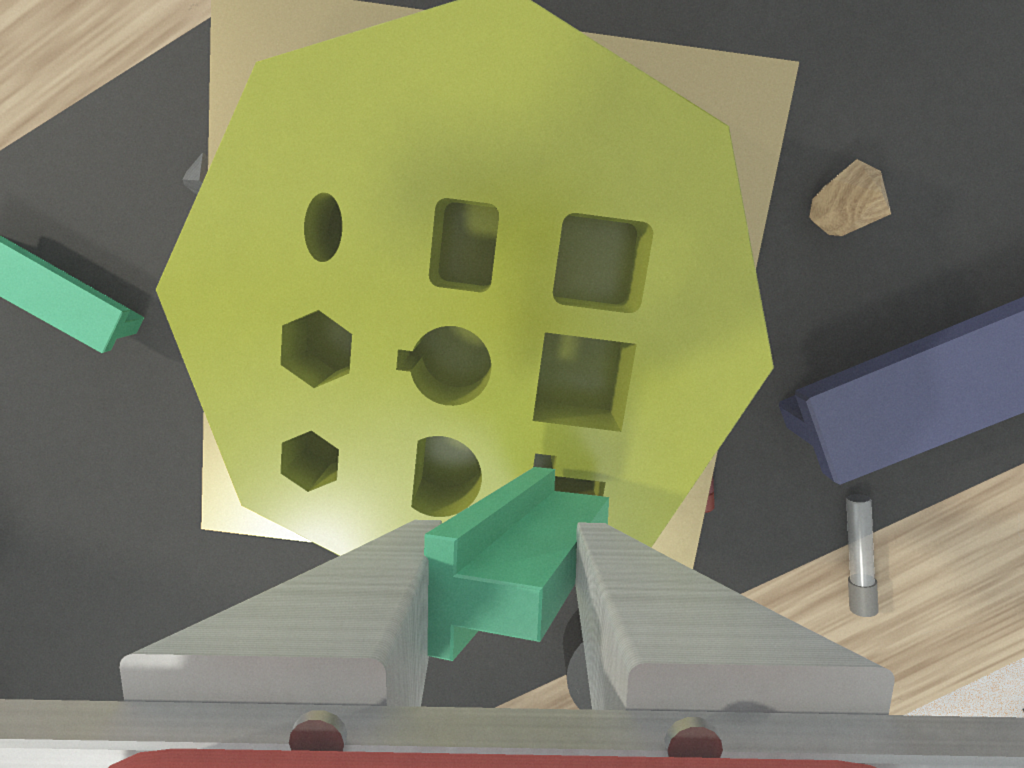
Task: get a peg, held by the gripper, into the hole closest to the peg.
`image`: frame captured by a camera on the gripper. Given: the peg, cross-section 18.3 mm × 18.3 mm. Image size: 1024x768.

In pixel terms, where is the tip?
[569, 508]

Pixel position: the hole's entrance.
[566, 492]

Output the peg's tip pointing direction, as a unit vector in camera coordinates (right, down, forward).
[0.30, -0.04, 0.95]

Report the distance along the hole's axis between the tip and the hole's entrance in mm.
10 mm

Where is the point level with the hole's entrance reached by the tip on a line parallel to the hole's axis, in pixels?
[566, 492]

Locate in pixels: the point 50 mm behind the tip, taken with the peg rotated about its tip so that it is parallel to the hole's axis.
[596, 638]

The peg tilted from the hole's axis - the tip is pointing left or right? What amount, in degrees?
right, 14.5°

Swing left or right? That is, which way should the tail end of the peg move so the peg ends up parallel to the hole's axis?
right

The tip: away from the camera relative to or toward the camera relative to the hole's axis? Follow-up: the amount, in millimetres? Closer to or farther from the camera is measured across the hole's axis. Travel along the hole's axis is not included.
0 mm

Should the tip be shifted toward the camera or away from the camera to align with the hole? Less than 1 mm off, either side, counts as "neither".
neither

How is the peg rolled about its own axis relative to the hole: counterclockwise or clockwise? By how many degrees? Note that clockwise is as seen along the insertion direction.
counterclockwise, 6.2°

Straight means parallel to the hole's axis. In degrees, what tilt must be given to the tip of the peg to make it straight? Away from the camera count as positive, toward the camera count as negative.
-14.0°
